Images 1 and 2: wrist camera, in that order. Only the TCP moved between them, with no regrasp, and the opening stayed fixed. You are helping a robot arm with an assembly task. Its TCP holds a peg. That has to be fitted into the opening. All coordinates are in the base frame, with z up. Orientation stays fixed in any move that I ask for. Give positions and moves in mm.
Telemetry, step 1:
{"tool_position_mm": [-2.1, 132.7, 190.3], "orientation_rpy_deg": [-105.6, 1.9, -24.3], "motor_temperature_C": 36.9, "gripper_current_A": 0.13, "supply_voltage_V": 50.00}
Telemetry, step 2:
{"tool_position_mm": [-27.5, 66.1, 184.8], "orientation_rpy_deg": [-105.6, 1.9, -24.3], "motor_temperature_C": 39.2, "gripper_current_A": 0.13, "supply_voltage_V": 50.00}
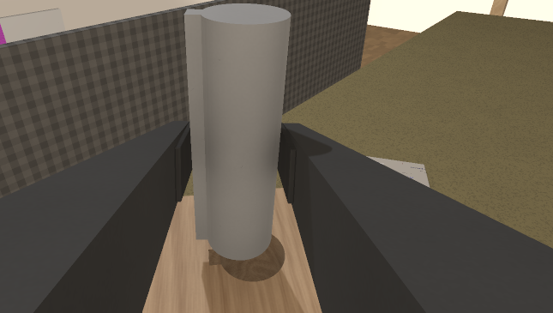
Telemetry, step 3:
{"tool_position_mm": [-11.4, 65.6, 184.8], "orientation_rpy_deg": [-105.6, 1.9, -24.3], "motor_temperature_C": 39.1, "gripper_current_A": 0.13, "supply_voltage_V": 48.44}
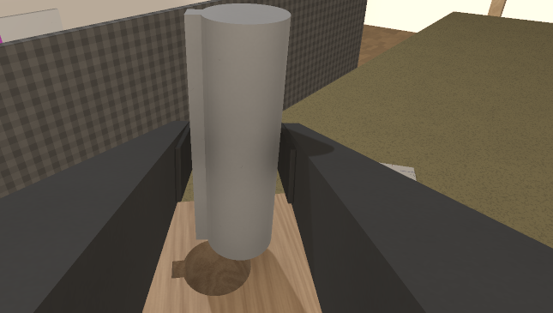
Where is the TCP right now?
[-11.4, 65.6, 184.8]
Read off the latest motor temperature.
39.1 C
